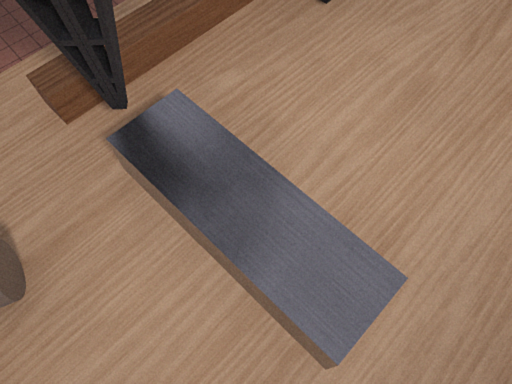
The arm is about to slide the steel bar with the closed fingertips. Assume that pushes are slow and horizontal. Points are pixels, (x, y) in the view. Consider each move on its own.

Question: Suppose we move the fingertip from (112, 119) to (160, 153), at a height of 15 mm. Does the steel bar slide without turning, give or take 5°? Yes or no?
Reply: Yes

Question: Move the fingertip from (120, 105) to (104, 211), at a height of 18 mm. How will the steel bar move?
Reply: It slides, and turns counterclockwise by about 25° (seen from above).

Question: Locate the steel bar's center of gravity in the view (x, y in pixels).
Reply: (243, 215)

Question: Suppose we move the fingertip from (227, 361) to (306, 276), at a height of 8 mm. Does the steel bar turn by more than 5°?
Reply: Yes.

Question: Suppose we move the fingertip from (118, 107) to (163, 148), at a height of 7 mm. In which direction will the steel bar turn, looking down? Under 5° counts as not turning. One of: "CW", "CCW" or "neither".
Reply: neither

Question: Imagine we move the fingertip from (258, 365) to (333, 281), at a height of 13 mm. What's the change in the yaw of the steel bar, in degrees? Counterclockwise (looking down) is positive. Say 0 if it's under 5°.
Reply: 21

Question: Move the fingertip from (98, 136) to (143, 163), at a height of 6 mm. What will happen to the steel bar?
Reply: It slides along with almost no turn.
